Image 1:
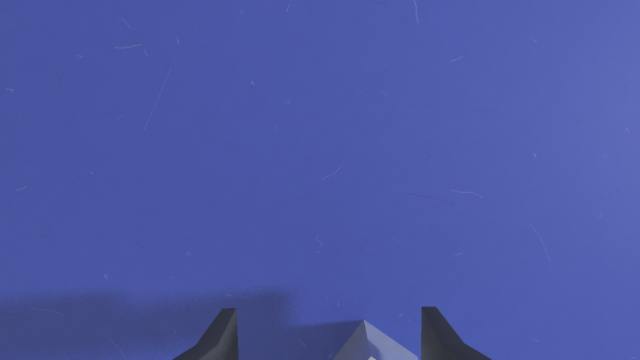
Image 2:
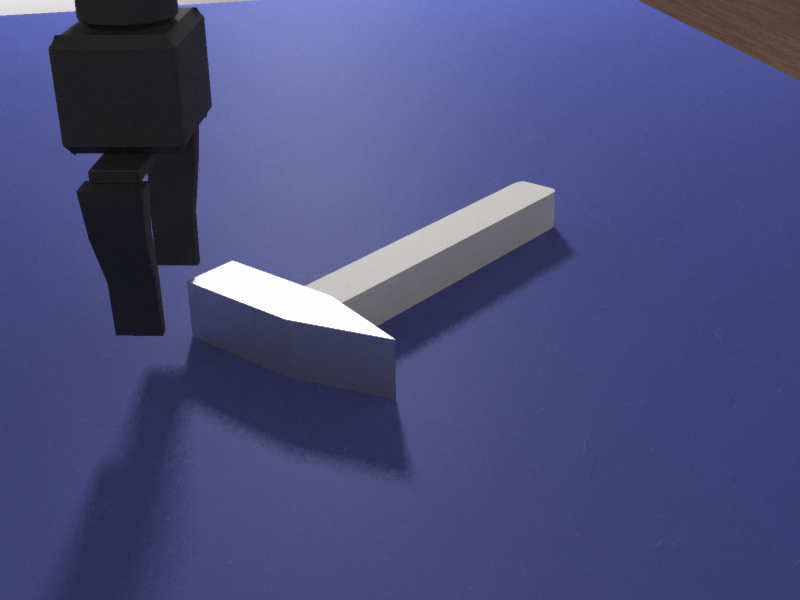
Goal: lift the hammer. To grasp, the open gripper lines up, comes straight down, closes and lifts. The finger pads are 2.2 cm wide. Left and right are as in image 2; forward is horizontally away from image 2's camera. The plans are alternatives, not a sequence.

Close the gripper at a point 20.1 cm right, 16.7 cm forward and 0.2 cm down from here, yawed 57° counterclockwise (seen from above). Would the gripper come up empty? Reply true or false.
true

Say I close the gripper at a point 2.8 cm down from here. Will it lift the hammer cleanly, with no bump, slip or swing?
No

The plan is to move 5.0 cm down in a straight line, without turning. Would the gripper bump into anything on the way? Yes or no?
Yes

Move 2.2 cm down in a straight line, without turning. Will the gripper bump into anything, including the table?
No
